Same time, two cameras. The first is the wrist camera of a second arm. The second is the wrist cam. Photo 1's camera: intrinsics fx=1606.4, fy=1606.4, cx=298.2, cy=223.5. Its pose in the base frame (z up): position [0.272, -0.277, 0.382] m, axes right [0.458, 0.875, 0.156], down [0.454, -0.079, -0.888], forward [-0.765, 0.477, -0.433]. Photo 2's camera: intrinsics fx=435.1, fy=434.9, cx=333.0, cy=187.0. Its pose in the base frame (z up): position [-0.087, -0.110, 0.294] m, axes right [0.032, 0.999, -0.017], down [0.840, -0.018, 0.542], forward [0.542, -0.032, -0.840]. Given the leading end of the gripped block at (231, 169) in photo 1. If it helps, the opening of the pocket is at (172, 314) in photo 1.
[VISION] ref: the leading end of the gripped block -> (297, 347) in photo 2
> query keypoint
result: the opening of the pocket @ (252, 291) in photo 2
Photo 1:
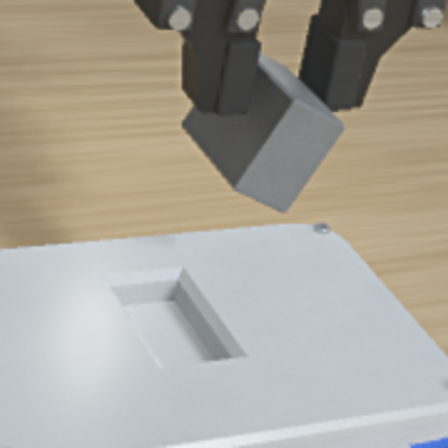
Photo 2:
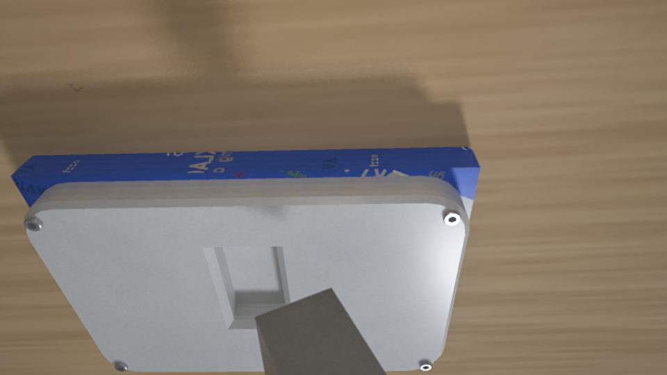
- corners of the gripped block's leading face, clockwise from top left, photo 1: (182, 128), (228, 150), (281, 212), (233, 190)
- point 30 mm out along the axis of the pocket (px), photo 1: (194, 196)
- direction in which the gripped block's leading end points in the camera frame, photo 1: [-0.56, 0.80, 0.21]
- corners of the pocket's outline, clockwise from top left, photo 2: (211, 252), (275, 252), (287, 324), (232, 325)
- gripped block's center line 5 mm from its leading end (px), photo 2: (307, 367)
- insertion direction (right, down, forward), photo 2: [0.01, -0.61, 0.79]
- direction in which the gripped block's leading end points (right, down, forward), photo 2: [-0.44, -0.52, 0.73]
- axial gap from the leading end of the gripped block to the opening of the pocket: 26.6 mm
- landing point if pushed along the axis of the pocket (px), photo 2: (306, 253)
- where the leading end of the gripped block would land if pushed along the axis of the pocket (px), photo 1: (210, 270)

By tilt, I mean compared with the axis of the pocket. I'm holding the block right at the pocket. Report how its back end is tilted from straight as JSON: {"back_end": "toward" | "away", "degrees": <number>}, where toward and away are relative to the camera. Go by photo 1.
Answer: {"back_end": "away", "degrees": 15}

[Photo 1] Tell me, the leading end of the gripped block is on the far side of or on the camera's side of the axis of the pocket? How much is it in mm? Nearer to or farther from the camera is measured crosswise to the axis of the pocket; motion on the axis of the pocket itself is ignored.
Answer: far side, 20.8 mm

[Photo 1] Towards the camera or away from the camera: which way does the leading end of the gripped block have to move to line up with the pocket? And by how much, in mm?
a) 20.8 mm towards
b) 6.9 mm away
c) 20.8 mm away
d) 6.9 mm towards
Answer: a

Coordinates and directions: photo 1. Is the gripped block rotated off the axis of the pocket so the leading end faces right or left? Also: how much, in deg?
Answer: left, 23 degrees

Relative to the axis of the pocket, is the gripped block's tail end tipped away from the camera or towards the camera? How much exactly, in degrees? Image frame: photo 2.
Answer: towards, 7 degrees

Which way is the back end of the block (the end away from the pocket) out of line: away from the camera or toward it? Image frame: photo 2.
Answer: Toward it
